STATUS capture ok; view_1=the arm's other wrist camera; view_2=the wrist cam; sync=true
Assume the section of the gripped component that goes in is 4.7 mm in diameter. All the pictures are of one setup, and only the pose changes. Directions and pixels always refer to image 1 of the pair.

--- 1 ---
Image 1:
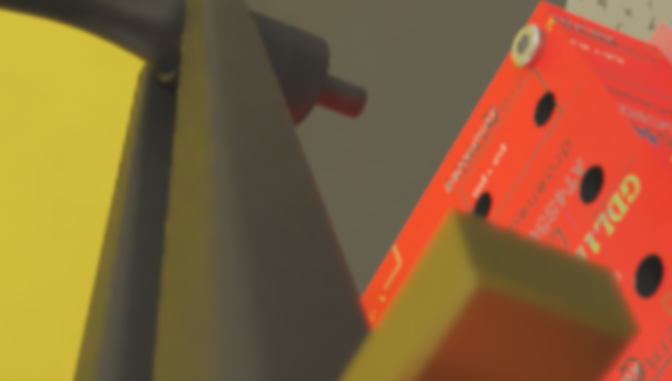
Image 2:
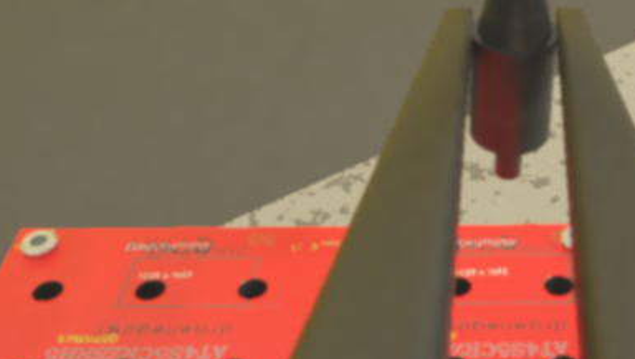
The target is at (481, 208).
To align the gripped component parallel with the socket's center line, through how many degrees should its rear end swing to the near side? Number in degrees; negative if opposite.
-3

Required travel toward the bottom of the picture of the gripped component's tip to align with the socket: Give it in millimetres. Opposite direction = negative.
8.4

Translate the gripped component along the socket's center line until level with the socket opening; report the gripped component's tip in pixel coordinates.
(511, 157)

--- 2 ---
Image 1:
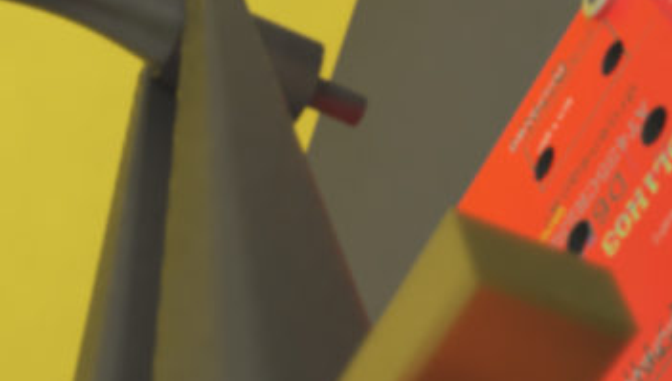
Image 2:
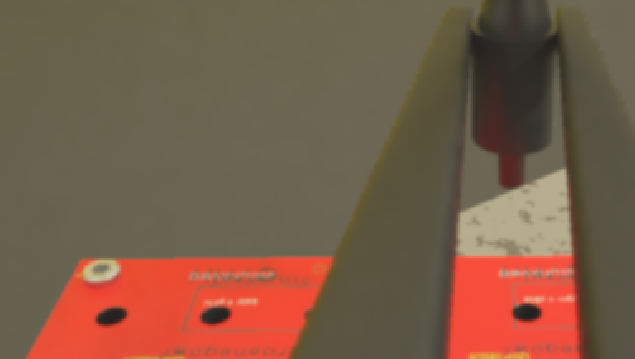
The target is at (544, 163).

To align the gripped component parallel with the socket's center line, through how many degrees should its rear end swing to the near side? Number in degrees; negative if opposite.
0

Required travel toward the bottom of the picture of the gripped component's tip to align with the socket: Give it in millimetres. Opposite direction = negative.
-3.2

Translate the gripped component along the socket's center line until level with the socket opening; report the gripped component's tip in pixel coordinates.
(537, 185)

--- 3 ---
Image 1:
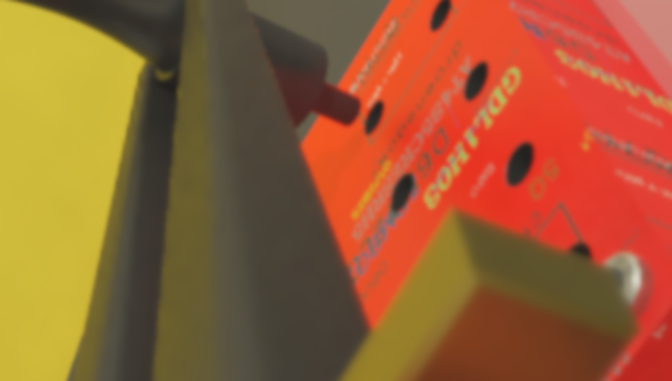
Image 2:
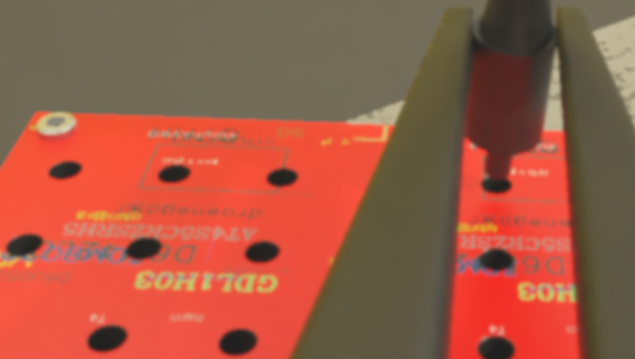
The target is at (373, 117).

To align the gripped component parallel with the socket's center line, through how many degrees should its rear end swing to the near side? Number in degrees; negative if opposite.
-5

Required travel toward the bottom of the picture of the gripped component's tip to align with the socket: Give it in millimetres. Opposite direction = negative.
-0.5

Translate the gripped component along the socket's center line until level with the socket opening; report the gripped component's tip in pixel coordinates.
(375, 122)
